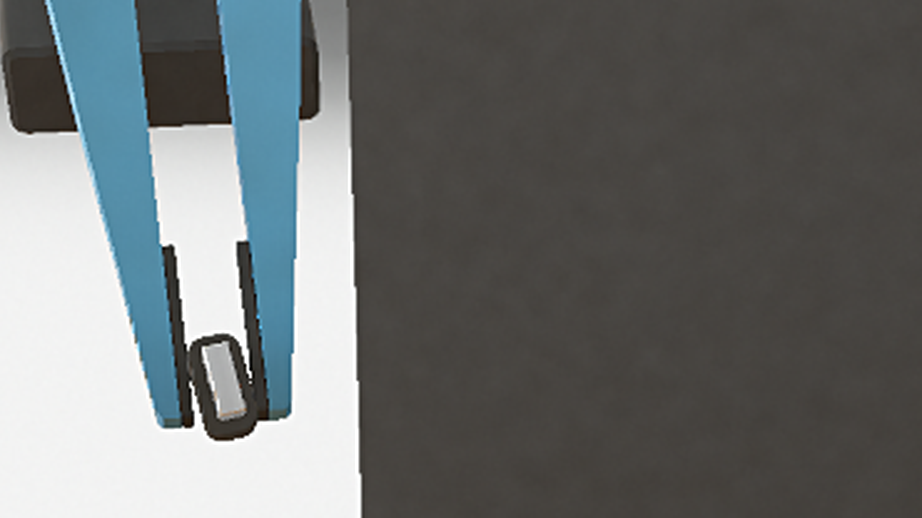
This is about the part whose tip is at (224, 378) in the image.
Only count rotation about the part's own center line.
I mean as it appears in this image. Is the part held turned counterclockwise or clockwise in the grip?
Counterclockwise
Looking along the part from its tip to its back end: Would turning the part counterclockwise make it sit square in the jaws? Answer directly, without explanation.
No
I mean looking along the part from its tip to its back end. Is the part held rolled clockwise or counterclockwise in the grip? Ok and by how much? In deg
Counterclockwise, 9 deg
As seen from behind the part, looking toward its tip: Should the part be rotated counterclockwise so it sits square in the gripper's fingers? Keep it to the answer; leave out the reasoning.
Yes
